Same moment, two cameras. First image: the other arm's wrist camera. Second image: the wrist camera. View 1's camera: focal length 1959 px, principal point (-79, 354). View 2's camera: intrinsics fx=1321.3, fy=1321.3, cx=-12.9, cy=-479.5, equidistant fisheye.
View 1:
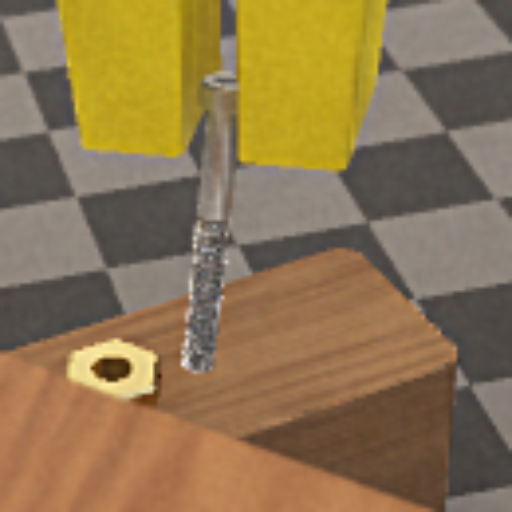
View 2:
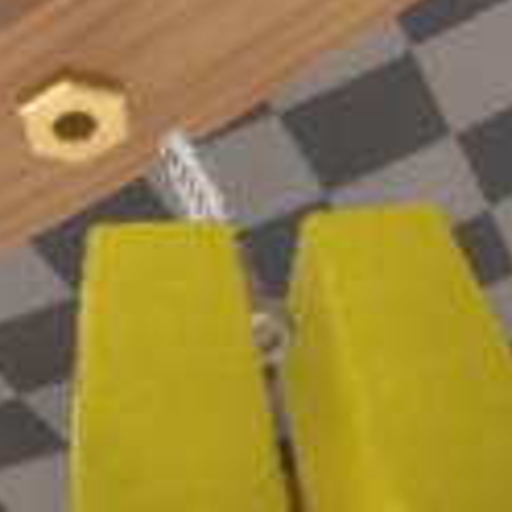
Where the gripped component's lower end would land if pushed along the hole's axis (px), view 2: (174, 126)
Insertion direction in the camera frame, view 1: [0.10, 0.78, 0.62]
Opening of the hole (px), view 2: (74, 126)
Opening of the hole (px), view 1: (112, 368)
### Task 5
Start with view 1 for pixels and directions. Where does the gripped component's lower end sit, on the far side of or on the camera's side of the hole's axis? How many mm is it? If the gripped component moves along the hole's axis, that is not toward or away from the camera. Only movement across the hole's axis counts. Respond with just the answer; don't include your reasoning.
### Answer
Camera's side, 3 mm
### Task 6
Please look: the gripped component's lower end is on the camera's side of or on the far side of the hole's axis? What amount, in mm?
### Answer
Camera's side, 3 mm
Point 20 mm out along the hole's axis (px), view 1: (103, 188)
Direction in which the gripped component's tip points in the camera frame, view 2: [-0.07, -0.06, 1.00]
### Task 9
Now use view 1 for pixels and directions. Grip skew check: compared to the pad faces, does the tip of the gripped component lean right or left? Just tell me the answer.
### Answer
Left
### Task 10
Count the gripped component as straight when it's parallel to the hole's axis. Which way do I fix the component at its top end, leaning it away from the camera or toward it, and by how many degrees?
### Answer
Toward the camera, 13°
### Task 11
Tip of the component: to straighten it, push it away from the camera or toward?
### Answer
Away
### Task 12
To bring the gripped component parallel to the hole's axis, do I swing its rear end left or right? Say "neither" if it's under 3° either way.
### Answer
Left
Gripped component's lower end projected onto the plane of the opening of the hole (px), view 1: (198, 384)
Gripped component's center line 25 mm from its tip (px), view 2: (254, 325)
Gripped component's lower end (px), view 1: (197, 366)
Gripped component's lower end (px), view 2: (177, 144)
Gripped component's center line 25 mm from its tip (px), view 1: (225, 103)
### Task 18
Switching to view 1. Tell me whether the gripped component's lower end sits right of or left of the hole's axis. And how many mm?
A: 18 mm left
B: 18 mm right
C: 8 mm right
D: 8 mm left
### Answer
C
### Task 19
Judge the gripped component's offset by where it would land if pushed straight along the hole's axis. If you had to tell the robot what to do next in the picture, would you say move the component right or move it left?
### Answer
I'd say move it left.
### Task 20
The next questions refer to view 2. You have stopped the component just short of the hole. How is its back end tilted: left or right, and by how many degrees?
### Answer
Right, 5°
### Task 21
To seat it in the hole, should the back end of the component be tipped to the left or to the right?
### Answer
left
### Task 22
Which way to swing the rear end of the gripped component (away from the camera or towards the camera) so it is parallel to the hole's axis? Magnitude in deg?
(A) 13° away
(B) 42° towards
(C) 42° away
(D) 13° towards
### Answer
A
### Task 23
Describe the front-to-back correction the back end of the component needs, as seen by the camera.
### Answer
Leaning away from the camera
